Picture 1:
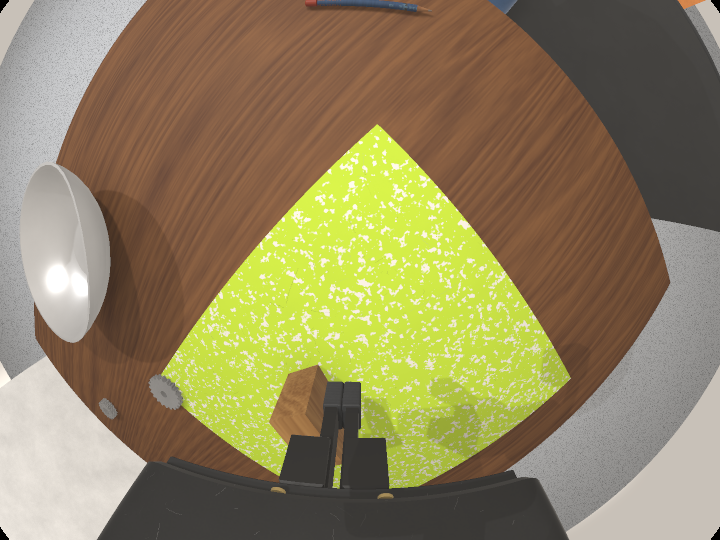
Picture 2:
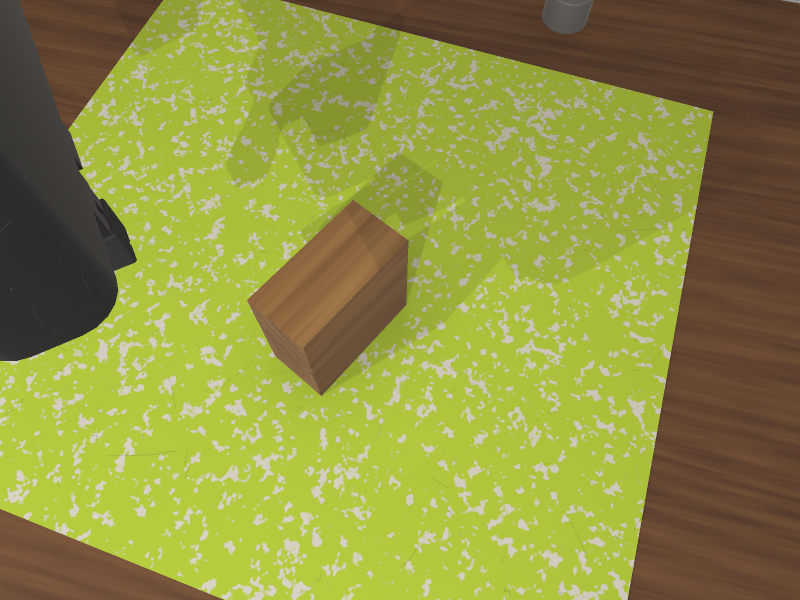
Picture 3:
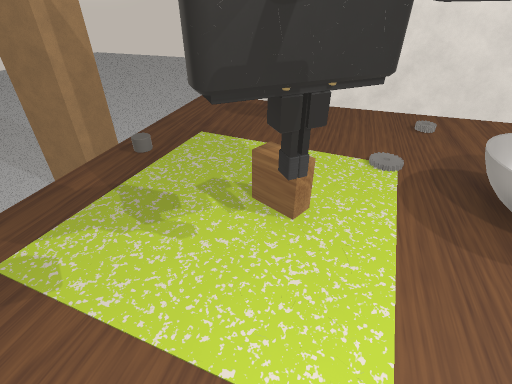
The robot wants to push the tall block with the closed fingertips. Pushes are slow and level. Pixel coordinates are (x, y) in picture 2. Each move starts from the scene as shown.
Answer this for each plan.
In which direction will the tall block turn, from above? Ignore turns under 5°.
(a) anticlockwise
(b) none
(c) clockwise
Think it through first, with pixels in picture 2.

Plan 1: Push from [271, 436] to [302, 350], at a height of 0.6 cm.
Center of mass: [336, 302]
Looking along the push, its line passes 1.4 cm left of the center of mass.
Pushing on the left turns it clockwise.
Answer: c

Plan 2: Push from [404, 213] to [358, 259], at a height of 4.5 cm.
Center of mass: [336, 302]
Looking along the push, its line passes 0.2 cm right of the center of mass.
That leaves almost no lever to turn it.
Answer: b

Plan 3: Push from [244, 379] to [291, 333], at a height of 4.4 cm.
Center of mass: [336, 302]
The line of the push goes through the center of mass.
That leaves almost no lever to turn it.
Answer: b
